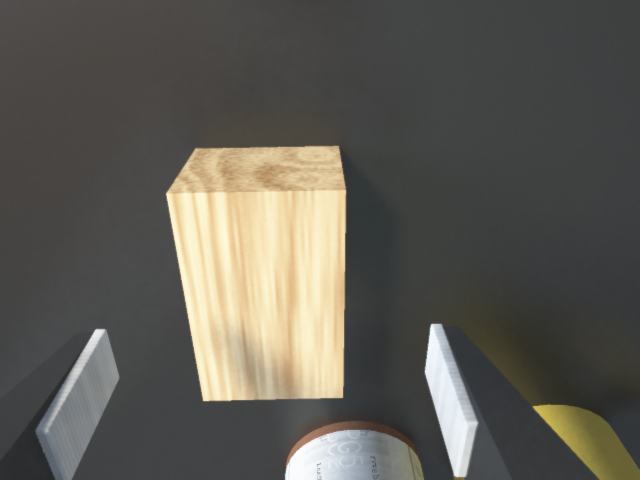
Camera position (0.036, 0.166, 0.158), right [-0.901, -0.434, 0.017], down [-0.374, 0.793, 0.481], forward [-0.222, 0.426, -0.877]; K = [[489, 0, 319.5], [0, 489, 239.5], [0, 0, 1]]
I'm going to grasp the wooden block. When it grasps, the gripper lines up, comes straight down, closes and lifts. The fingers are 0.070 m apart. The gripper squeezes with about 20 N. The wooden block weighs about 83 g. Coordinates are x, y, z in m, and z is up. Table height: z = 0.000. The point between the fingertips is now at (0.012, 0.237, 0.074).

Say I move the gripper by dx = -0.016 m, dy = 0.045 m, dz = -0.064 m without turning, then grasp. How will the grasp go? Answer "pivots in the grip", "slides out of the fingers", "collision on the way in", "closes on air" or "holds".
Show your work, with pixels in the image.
Open fingertips: (184, 334) and (365, 331)
Their height above the table: 0.010 m
Way in: clear.
The fingers overlap it by 0.028 m from their tips.
Width at the pads: 0.047 m
Once gripped, the pads press on it head-on.
Weight: about 83 g
Center of mass: (270, 274), 0.035 m horizontally from the middle of where it's gripped
The pads can hold that.
Answer: holds
